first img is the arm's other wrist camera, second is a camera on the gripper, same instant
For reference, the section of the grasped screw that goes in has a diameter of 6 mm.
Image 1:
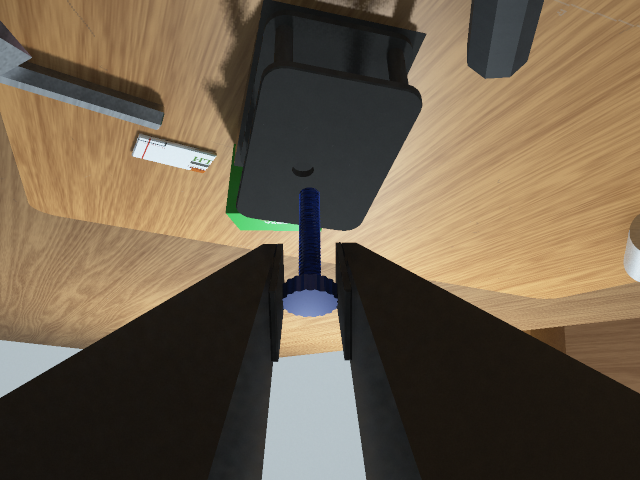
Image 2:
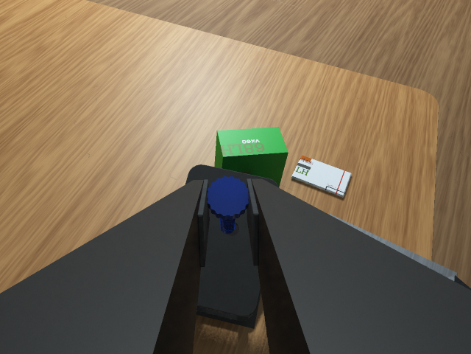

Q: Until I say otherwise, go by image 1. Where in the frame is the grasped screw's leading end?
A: (309, 193)

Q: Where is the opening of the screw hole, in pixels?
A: (303, 169)

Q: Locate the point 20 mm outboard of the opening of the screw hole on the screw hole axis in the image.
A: (302, 222)

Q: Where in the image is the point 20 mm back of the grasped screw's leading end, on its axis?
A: (309, 251)

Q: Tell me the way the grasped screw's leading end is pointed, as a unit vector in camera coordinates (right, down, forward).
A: [0.00, -0.83, 0.56]

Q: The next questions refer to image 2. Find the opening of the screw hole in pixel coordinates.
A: (231, 228)

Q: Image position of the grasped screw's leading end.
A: (227, 227)

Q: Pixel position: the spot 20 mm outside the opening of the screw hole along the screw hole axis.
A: (232, 214)

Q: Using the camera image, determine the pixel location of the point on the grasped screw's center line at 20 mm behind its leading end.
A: (227, 211)

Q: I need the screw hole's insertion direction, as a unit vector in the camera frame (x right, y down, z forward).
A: [0.00, 0.39, 0.92]

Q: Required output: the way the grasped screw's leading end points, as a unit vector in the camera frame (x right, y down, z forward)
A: [0.00, 0.39, 0.92]

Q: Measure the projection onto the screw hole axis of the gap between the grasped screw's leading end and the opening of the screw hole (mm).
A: 12.0

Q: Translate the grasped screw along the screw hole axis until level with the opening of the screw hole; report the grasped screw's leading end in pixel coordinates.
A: (227, 235)

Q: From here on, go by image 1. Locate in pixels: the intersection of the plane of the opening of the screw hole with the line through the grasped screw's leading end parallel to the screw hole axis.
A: (309, 162)

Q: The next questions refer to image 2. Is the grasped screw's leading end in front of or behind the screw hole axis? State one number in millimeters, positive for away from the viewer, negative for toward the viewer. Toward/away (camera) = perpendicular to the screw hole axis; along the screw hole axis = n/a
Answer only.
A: -3.1

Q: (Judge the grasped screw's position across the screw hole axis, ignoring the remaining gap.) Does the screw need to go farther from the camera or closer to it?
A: Farther from the camera, by 3.1 mm.

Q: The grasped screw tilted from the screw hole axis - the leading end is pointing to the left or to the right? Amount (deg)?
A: 0°

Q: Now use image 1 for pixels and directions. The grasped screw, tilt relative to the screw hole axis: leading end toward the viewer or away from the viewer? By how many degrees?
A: 0°

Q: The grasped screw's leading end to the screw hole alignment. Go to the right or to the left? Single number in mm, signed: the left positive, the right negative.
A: 1.9
